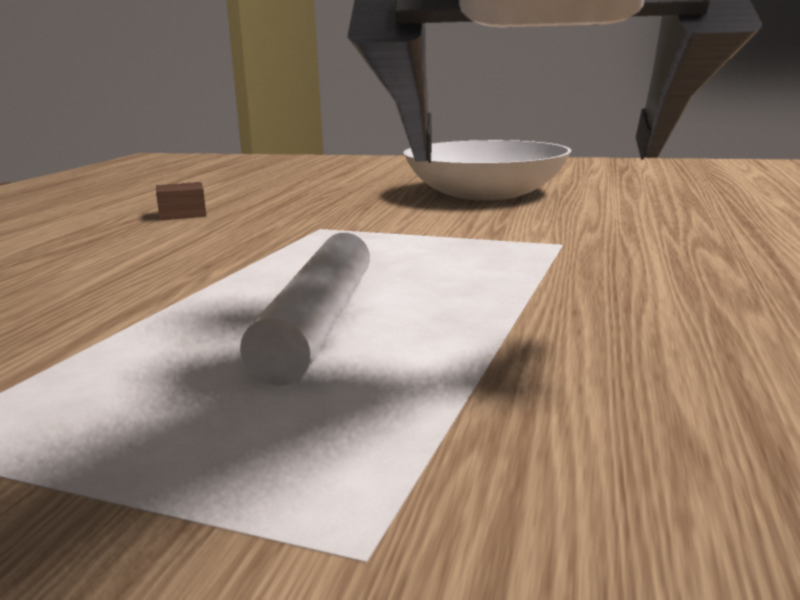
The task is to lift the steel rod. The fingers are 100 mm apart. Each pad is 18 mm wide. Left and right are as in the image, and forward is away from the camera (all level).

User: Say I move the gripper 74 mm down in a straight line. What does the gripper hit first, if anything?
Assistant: Nothing
